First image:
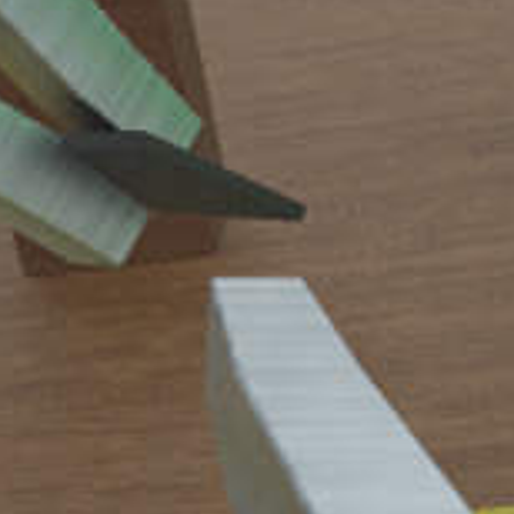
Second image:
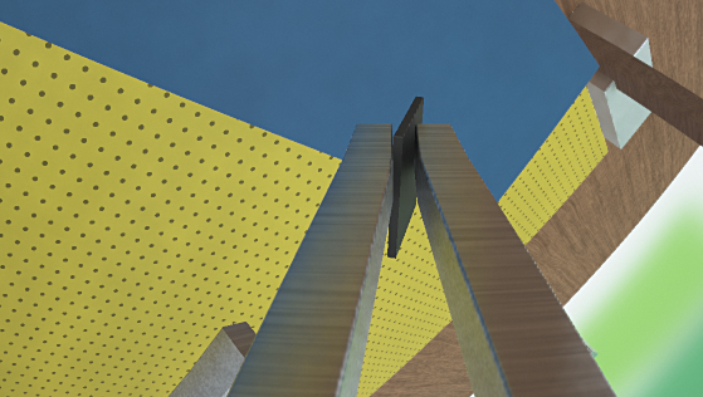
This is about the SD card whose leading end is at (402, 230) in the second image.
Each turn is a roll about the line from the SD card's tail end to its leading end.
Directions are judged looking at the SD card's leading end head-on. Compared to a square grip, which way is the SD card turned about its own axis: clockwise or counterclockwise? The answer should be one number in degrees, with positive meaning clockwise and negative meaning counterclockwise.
-14
